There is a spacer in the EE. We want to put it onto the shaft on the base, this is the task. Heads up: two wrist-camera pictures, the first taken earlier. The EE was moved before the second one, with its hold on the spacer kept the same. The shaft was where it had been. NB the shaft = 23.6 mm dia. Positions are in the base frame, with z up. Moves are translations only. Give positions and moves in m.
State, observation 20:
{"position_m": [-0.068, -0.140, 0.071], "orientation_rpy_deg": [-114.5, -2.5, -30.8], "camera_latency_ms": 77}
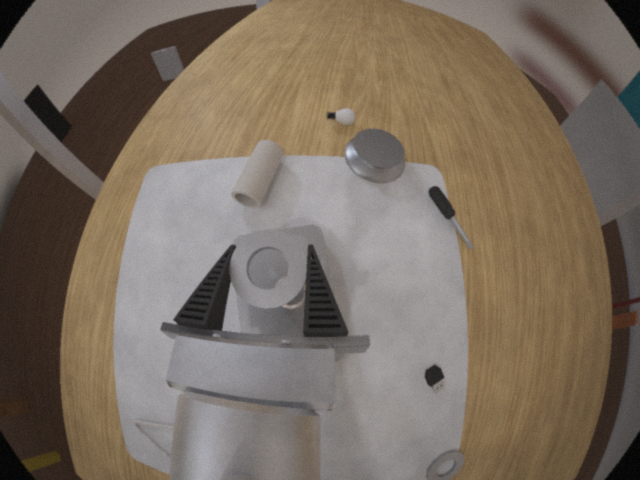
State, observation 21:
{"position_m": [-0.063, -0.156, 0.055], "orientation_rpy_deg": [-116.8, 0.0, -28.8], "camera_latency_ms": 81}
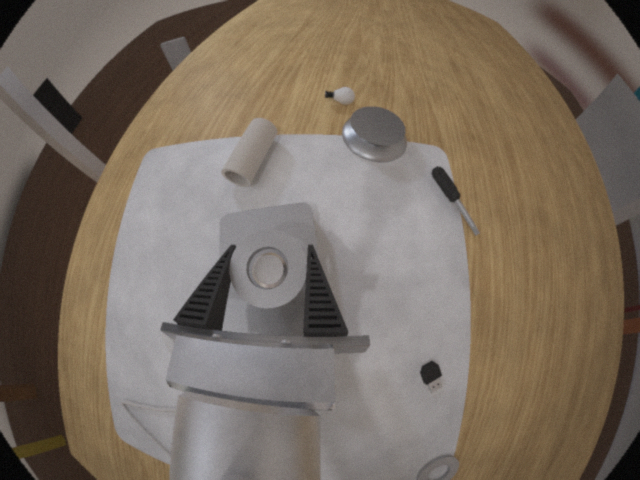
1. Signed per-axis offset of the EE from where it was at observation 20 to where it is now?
[0.005, -0.016, -0.016]
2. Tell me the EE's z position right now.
0.055
